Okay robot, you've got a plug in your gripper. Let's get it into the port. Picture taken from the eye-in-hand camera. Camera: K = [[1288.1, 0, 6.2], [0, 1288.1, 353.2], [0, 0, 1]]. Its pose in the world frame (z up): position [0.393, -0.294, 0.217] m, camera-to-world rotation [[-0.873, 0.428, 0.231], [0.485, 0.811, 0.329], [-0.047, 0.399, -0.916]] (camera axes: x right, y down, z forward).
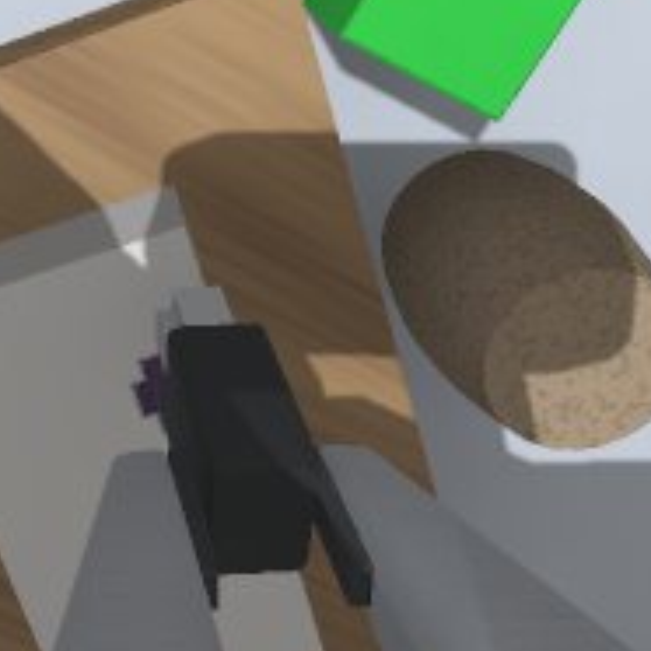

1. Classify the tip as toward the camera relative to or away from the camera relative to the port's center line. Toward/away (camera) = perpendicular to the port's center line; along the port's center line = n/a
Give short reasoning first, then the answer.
Tip at (194, 322), port at (175, 389)
Gap along the axis ≈ 3.0 mm
Pushed straight in, it lands at (192, 314)
Its miss has a component of 69.9 px toward the camera
Scale that way ≈ 6.25 px/mm
Offset = 69.9 / 6.25 = 11.2 mm
Answer: toward
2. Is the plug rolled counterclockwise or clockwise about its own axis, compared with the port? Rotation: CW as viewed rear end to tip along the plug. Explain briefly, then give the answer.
Across its tip, its midline runs from (163, 323) to (225, 320)
Matched to the port, that would run from (164, 332) to (224, 312)
So it's rolled about 18° clockwise
Answer: clockwise
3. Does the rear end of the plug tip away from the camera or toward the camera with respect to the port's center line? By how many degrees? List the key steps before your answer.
If it were straight, the plug would be seen about 23° from end-on
It's seen about 31° from end-on
Its rear end leans 31 - 23 = 8° away from the camera, so its tip points toward the camera
Answer: away, 8°
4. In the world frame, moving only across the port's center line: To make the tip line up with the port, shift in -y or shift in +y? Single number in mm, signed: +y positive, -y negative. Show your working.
Move right ≈ -4.6 mm, along [-0.96, 0.27, 0.00]
Move away from the camera ≈ 11.2 mm, along [0.27, 0.96, 0.00]
y: -4.6 × 0.27 + 11.2 × 0.96 = 9.5 mm
Answer: 9.5
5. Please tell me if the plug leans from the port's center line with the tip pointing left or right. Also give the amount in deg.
left, 3°
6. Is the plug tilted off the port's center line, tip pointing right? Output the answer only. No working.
no
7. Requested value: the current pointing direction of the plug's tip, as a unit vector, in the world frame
[0.02, -0.15, -0.99]
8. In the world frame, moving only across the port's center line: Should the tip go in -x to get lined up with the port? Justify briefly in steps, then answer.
Move right ≈ -4.6 mm, along [-0.96, 0.27, 0.00]
Move away from the camera ≈ 11.2 mm, along [0.27, 0.96, 0.00]
x: -4.6 × -0.96 + 11.2 × 0.27 = 7.4 mm
Answer: no
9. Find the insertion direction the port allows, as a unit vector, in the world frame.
[0.00, 0.00, -1.00]
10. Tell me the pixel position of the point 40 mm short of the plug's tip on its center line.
(251, 490)
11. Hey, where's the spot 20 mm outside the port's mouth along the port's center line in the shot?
(186, 452)
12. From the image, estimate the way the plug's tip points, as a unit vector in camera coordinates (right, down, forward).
[-0.04, -0.51, 0.86]
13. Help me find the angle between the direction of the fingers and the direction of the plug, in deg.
7°
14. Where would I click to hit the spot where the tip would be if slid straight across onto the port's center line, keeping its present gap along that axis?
(176, 397)
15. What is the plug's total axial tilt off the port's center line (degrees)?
9°
